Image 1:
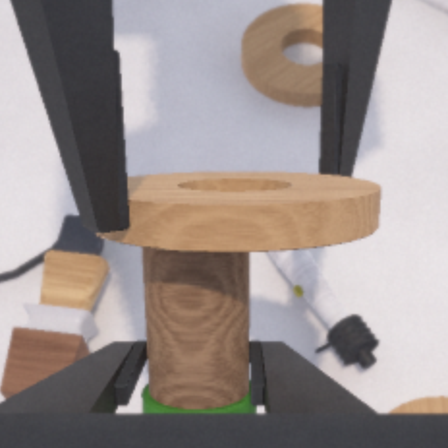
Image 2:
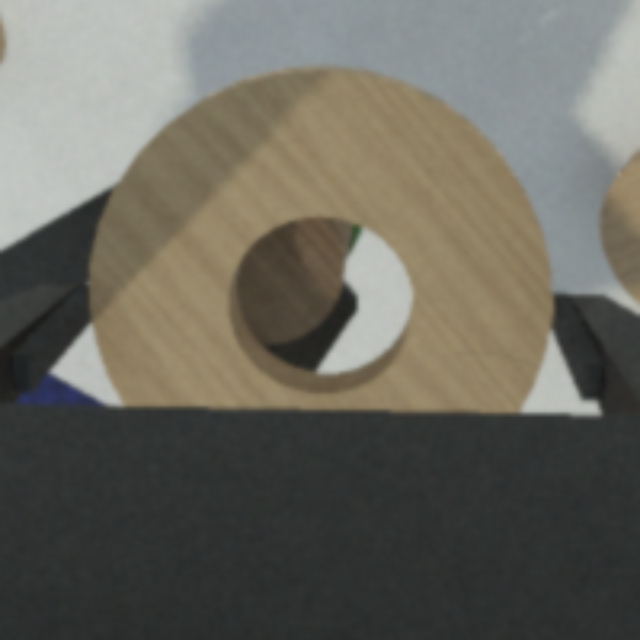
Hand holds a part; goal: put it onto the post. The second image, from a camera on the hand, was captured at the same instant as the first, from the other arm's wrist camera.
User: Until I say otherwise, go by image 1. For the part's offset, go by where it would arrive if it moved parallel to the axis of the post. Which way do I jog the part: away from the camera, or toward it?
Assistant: toward

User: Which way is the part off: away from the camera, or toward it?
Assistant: away

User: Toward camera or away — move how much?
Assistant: 3.6 mm toward the camera.

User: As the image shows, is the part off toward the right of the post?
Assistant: Yes

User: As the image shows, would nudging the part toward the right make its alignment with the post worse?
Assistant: Yes

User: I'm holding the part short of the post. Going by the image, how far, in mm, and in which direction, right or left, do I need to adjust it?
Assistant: 8.0 mm, left
